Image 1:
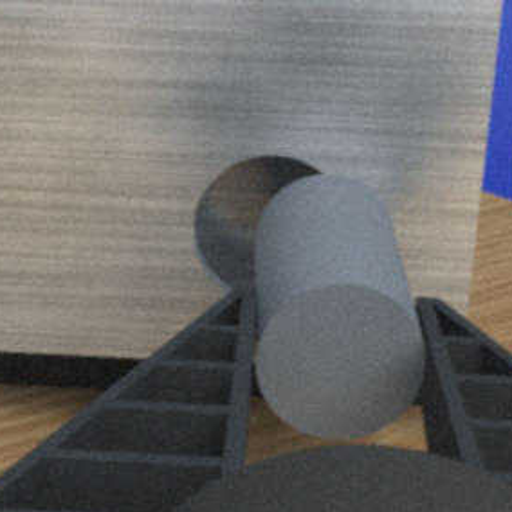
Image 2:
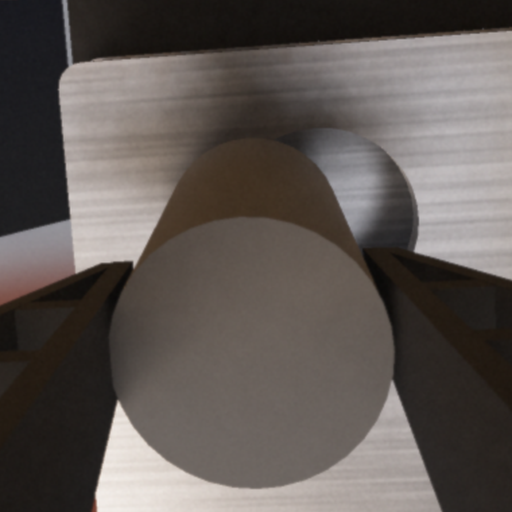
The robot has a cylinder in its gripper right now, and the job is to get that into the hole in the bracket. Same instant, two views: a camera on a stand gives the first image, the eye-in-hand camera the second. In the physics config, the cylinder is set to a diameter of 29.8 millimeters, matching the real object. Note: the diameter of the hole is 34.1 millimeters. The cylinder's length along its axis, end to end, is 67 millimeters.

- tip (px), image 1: (324, 241)
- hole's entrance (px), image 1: (271, 232)
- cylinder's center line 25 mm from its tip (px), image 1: (329, 281)
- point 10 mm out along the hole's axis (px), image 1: (270, 247)
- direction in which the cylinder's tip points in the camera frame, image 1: [0.03, -0.43, 0.90]
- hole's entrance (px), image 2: (319, 224)
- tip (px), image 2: (253, 222)
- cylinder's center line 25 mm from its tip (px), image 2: (252, 257)
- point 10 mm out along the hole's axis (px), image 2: (325, 237)
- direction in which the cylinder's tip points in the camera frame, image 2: [0.10, -0.17, 0.98]
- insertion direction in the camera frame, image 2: [0.08, -0.17, 0.98]
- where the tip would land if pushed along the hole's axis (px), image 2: (253, 221)
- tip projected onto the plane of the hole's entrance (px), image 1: (324, 240)

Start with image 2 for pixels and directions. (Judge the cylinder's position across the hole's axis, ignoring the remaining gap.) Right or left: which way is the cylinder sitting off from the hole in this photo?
left

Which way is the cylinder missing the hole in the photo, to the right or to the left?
It's missing it to the left.

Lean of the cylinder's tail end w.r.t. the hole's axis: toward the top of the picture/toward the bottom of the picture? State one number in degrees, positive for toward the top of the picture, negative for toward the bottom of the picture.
0

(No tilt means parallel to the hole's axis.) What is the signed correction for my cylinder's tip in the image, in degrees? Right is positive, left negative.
-2°

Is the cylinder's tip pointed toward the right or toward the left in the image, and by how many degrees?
Toward the right, 2°

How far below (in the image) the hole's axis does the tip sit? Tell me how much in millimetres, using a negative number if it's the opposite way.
-0.4
